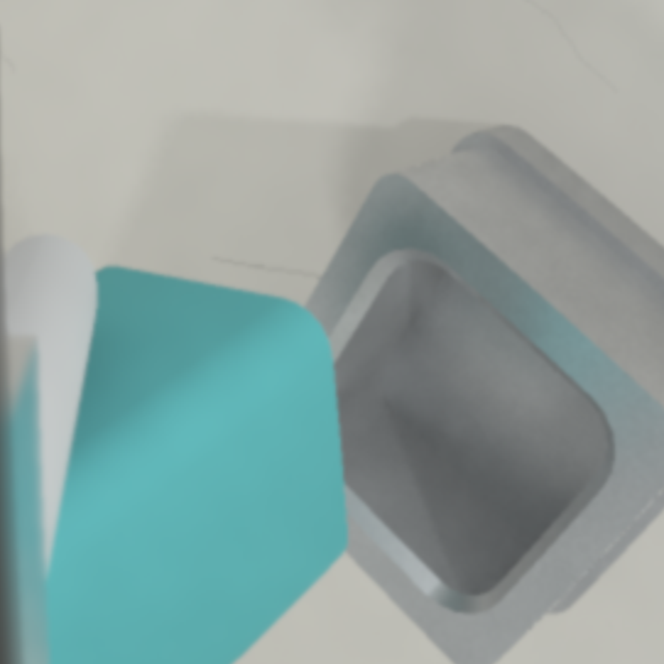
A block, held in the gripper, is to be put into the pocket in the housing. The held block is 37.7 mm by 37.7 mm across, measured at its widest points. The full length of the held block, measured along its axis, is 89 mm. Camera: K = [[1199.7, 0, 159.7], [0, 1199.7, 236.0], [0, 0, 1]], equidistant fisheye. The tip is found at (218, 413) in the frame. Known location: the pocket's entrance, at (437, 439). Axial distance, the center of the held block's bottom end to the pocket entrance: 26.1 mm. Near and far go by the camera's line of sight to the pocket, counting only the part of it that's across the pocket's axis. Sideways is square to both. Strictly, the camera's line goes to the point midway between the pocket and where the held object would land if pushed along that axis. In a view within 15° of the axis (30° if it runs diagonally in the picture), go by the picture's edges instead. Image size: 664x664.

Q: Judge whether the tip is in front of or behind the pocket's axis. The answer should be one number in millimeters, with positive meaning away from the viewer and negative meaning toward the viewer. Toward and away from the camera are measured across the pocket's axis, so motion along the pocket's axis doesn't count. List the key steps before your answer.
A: Tip at (218, 413), pocket at (437, 439)
Gap along the axis ≈ 26.1 mm
Pushed straight in, it lands at (338, 355)
Its miss has a component of 46.4 px away from the viewer
Scale that way ≈ 5.52 px/mm
Offset = 46.4 / 5.52 = 8.4 mm
Answer: +8.4

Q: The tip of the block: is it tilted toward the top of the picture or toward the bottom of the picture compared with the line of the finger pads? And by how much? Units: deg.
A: 12° up

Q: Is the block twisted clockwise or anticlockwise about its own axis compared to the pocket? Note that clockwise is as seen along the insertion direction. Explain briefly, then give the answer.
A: Across its tip, its midline runs from (199, 283) to (234, 528)
Matched to the pocket, that would run from (266, 317) to (176, 493)
So it's rolled about 32° anticlockwise
Answer: Anticlockwise

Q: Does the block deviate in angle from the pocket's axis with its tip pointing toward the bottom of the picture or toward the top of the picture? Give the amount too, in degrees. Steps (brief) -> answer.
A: Tip at (218, 413)
20 mm back along its center line: (115, 491)
If it were straight, that would be at (104, 465)
The difference has a component of 27.7 px toward the bottom of the picture
At about 8.53 px/mm, that's 27.7 / 8.53 = 3.2 mm
Its rear end leans asin(3.2 / 20) = 9° that way, so its tip points toward the top of the picture
Answer: 9° up

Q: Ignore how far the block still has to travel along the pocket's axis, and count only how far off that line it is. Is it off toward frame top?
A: Yes

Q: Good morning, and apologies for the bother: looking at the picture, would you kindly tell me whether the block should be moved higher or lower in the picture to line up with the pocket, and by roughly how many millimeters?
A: Lower, by 17.2 mm
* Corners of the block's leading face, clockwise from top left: (89, 262), (326, 307), (349, 565), (133, 493)
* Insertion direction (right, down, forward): [0.69, -0.21, 0.69]
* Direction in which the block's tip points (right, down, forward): [0.63, -0.37, 0.69]
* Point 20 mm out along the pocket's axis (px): (354, 492)
